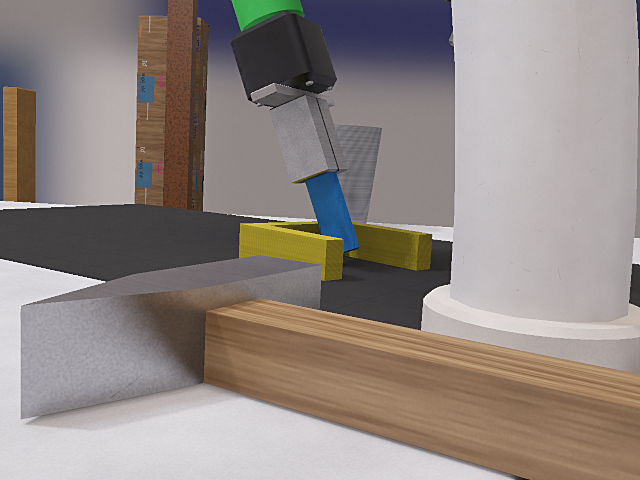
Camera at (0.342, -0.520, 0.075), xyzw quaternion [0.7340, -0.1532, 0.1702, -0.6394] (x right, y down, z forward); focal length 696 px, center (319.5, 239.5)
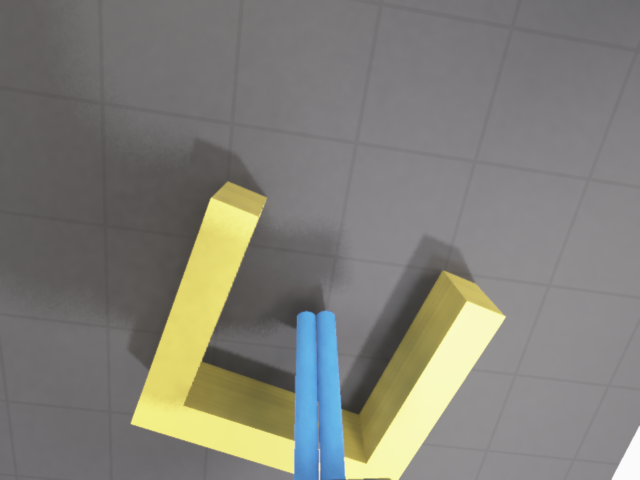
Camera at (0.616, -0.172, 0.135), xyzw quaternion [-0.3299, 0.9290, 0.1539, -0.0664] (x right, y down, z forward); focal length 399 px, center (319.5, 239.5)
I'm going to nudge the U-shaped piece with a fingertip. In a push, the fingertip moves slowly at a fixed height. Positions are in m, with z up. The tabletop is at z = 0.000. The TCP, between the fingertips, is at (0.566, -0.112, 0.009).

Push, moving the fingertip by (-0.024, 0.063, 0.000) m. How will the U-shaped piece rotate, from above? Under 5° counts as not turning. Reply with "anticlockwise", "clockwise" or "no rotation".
no rotation
